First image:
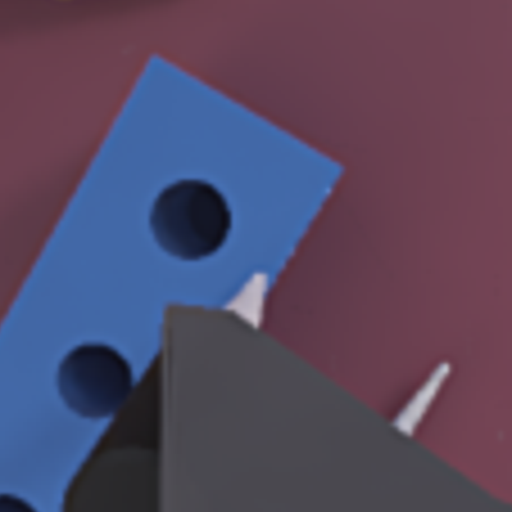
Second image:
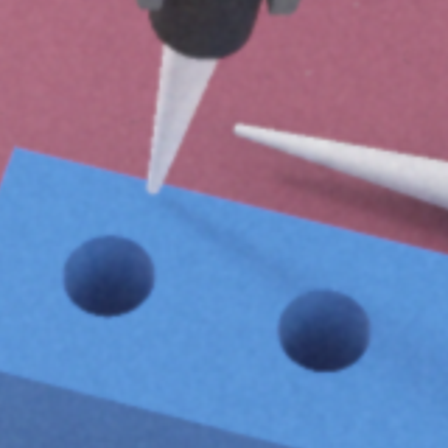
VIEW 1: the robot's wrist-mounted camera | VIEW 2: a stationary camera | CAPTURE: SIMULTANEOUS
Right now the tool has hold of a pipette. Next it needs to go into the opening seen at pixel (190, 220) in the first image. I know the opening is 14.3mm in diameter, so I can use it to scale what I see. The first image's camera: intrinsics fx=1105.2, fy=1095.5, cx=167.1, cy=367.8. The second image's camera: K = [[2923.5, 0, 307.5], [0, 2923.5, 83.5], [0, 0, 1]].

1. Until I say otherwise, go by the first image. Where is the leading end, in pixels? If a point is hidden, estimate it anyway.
(260, 278)

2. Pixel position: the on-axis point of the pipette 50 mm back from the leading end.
(214, 370)

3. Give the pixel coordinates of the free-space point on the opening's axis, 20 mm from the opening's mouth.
(172, 224)

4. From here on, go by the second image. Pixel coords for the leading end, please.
(153, 188)

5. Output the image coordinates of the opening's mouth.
(109, 276)

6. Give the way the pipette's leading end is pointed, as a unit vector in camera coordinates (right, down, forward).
[-0.18, 0.53, 0.83]

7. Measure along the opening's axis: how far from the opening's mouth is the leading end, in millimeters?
1.5 mm

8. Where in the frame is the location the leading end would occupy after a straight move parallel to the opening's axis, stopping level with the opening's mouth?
(153, 193)

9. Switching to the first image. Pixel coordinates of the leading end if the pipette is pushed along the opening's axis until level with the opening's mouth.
(261, 277)

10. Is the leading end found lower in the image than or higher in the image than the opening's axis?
lower

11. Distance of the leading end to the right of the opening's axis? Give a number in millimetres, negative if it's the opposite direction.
12.5

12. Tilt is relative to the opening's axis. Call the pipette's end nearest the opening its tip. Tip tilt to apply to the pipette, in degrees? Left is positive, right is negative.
+2.5°

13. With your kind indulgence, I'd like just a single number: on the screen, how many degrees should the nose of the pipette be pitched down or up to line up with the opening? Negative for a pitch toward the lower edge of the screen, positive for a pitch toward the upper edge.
-9.0°

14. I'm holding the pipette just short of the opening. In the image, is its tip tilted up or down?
Up

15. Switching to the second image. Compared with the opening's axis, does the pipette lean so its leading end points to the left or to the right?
left

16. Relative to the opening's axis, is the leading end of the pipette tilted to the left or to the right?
left
